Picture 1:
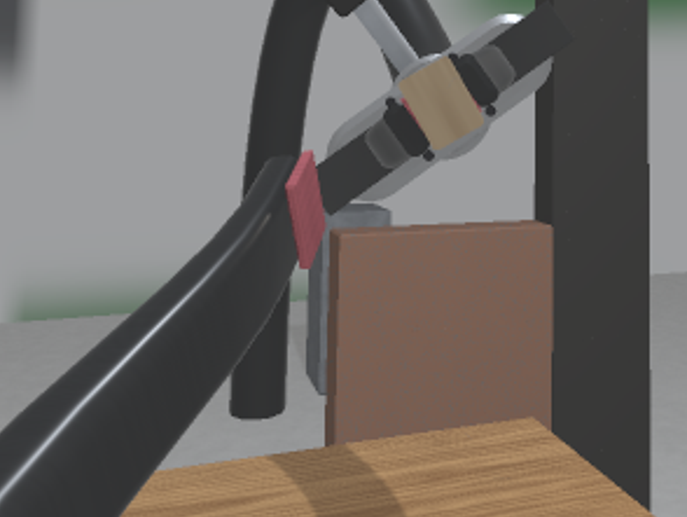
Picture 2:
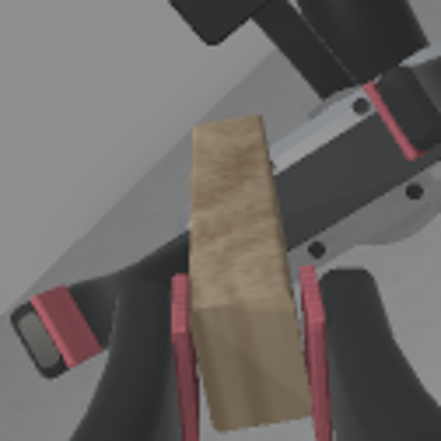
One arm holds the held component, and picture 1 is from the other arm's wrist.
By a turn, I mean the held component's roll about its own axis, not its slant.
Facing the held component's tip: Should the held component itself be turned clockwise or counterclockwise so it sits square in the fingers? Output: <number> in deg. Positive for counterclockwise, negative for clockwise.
6

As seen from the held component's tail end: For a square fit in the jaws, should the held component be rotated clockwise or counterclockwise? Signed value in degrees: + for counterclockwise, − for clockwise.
-6
